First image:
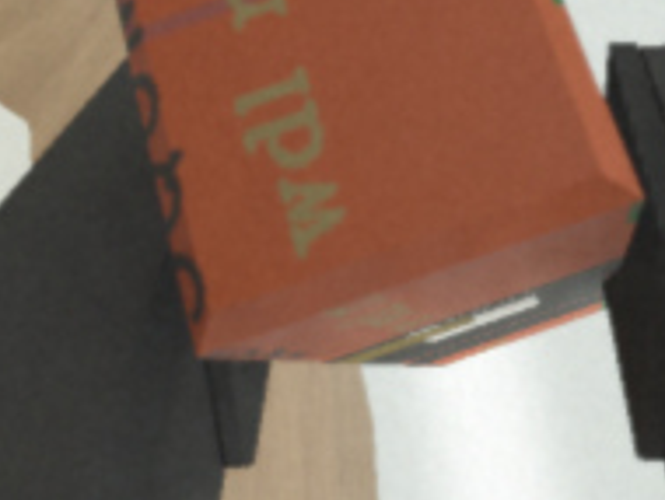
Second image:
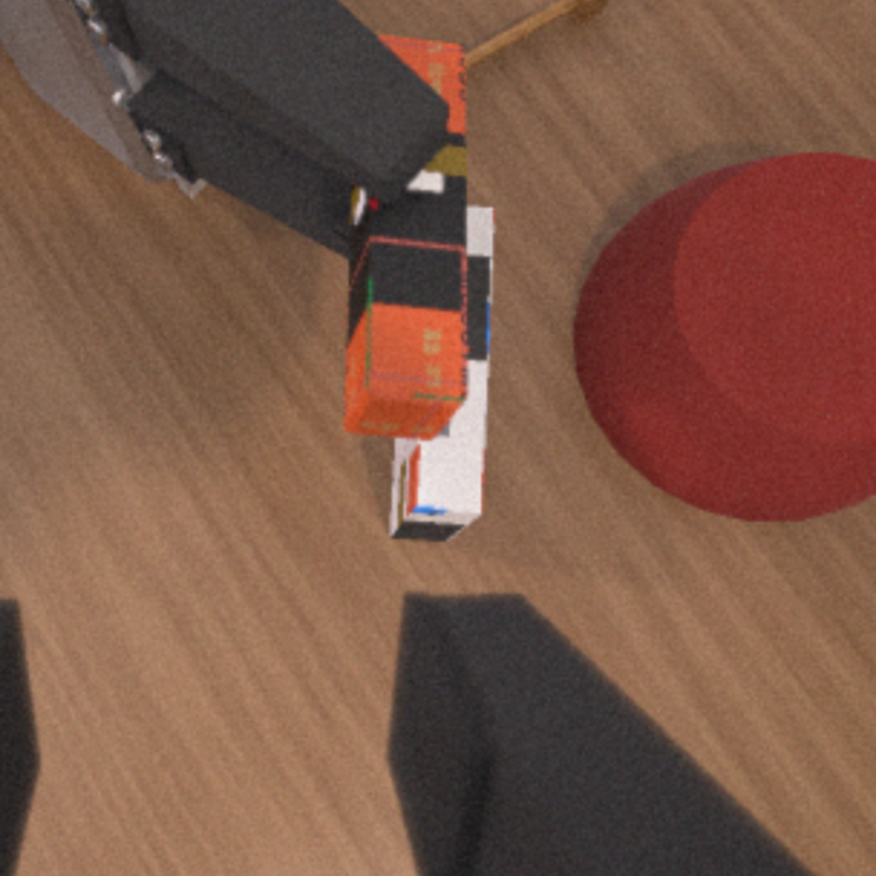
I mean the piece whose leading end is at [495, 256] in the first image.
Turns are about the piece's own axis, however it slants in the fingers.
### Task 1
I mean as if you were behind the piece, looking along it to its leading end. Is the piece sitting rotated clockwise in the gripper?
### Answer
No
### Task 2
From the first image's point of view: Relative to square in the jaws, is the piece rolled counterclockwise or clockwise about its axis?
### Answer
Counterclockwise
